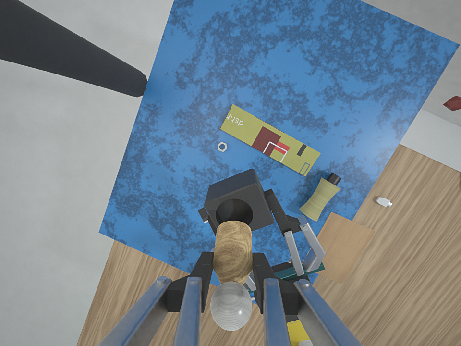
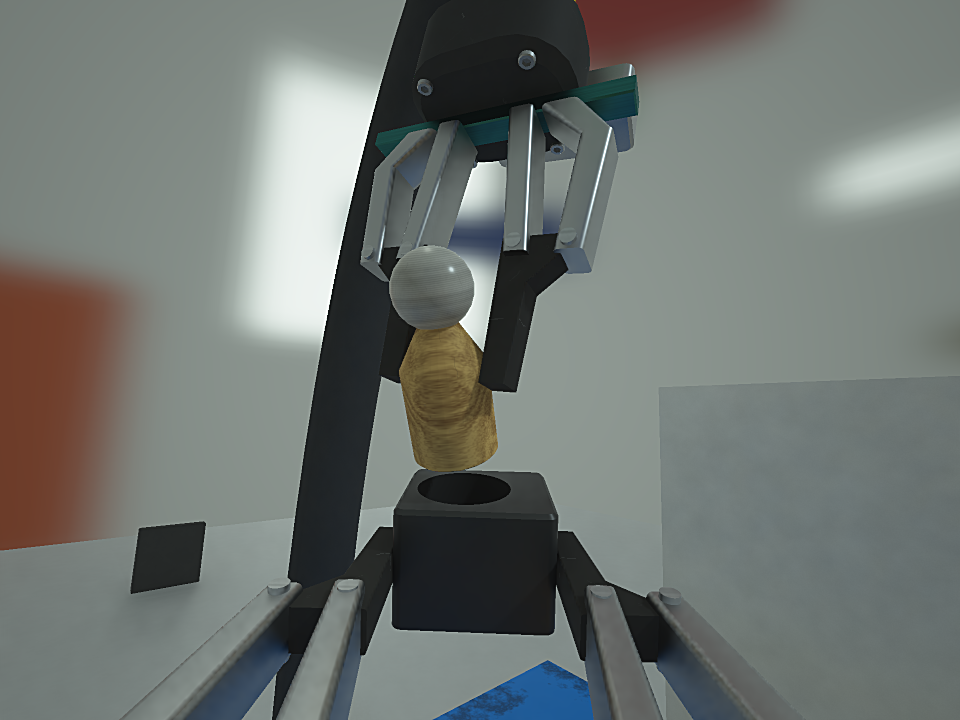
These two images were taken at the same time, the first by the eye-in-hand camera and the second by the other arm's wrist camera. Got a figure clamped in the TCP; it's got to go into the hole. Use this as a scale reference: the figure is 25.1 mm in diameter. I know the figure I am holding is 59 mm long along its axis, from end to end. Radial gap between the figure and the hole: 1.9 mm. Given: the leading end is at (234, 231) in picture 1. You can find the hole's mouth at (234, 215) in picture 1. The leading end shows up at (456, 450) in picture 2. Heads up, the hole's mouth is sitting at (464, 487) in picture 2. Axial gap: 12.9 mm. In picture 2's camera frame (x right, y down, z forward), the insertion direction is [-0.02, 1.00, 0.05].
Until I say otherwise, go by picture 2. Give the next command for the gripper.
Swing the figure's back end 9° to the right and 13° away from the viewer, pivoting on its leading end. Move the figure 2.7 mm to the right and 4.9 mm away from the viewer. Then guide it straight in.
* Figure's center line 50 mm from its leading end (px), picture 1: (231, 308)
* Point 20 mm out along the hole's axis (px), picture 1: (234, 231)
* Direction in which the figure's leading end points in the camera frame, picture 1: [0.05, -0.60, 0.80]
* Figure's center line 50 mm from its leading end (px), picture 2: (431, 282)
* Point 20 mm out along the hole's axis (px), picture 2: (465, 423)
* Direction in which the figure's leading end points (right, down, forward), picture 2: [0.12, 0.95, 0.28]
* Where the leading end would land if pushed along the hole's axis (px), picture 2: (455, 492)
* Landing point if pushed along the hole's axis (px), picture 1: (234, 221)
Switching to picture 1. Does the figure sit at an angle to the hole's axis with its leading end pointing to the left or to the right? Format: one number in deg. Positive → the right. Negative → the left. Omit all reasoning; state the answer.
1
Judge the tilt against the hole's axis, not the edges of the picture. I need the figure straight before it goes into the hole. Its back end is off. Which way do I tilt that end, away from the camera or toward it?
Toward the camera.
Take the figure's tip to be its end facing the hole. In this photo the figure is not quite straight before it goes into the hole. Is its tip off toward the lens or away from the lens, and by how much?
Toward the lens, 16°
